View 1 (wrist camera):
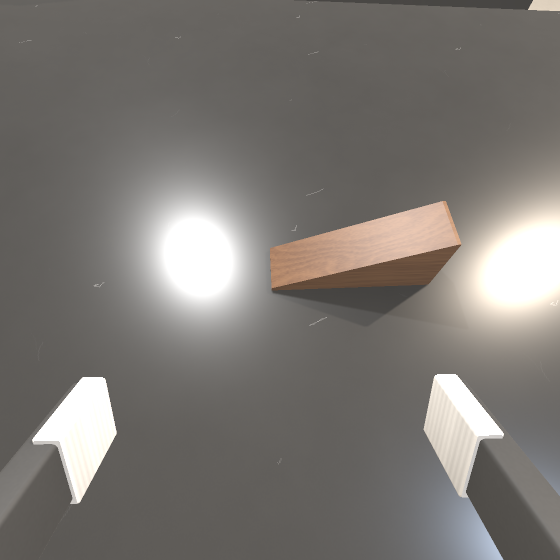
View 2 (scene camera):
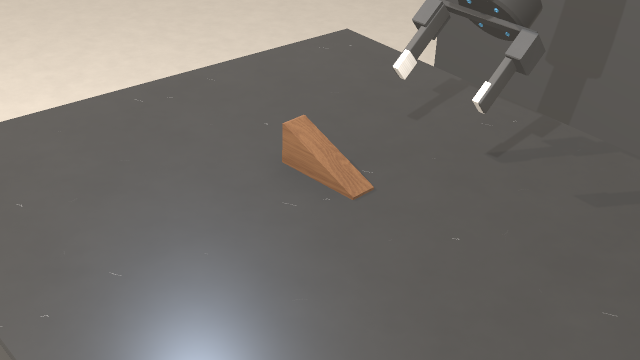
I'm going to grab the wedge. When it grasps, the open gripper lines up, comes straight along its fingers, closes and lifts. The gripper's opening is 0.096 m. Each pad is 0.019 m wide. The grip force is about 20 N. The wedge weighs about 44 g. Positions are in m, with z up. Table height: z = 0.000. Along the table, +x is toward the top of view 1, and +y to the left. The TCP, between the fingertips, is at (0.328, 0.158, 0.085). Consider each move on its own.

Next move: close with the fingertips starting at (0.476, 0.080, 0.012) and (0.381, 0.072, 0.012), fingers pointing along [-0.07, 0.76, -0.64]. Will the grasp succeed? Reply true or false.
true

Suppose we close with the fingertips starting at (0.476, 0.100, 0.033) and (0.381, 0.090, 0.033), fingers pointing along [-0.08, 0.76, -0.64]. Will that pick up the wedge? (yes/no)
yes

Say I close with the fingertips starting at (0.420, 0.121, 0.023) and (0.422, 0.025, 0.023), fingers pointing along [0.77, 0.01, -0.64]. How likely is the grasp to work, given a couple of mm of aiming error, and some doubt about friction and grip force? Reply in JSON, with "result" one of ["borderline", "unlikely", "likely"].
{"result": "unlikely"}

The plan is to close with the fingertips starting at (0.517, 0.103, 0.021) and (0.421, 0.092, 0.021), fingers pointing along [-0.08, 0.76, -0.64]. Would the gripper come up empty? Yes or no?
Yes

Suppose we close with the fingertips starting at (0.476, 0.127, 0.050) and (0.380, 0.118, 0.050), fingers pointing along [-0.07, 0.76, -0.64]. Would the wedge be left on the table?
Yes.

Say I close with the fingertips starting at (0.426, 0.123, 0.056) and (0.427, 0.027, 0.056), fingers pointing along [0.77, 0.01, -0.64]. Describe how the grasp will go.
The fingers miss it, and close on air.

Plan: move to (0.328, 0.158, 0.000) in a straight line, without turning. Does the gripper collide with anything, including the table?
Yes.
